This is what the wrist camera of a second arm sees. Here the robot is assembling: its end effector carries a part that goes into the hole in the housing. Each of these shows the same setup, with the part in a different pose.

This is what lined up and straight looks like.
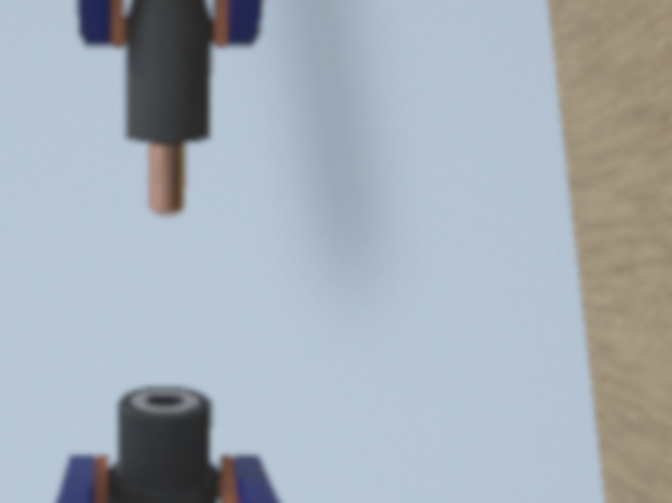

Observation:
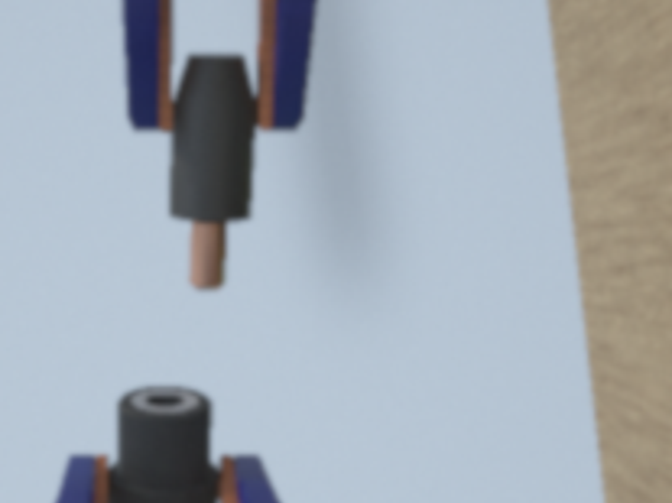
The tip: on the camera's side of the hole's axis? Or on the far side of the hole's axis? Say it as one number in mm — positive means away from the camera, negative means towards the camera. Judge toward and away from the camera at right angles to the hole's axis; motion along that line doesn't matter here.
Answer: 0.9
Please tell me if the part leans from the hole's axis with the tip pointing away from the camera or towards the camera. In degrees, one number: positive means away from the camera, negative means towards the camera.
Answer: -2
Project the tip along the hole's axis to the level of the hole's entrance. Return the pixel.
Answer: (204, 399)

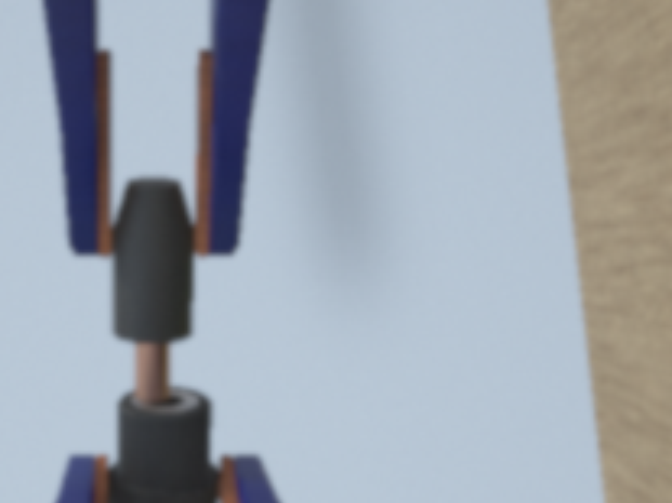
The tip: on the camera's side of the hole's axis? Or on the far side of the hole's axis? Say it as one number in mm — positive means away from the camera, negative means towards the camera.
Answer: -0.3
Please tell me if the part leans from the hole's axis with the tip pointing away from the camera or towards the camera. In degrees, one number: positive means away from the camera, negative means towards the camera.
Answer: 0
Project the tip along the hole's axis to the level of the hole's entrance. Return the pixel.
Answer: (152, 401)

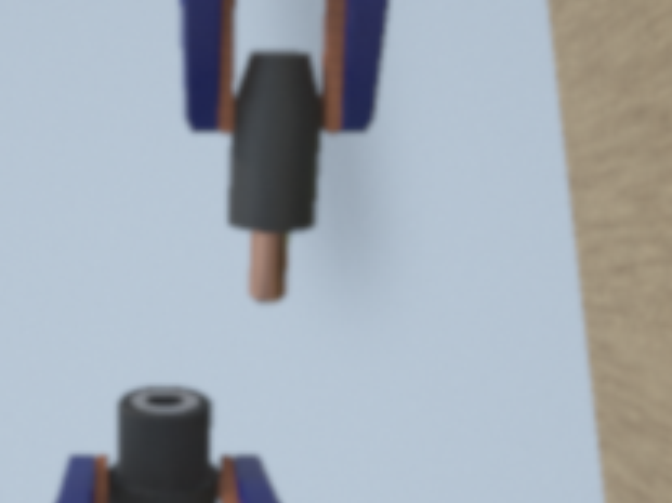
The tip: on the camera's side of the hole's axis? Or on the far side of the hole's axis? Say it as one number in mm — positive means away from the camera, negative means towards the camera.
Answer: -9.7
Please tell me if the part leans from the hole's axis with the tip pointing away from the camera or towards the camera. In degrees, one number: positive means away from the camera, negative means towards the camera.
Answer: 0
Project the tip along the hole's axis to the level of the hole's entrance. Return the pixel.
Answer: (261, 425)
